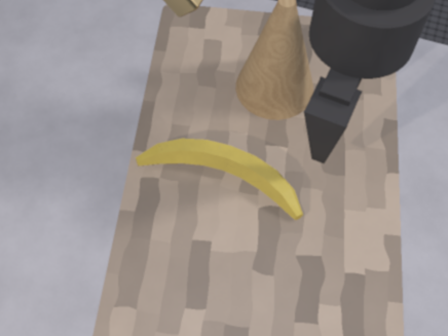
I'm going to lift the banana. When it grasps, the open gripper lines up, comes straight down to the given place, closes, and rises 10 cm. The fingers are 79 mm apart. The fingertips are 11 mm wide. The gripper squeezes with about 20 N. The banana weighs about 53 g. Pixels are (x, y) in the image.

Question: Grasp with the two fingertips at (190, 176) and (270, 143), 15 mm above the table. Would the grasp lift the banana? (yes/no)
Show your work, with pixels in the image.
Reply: Way in: clear.
The fingers overlap it by 8 mm from their tips.
They meet a corner or a slope.
That's too steep for friction to hold.
Answer: no
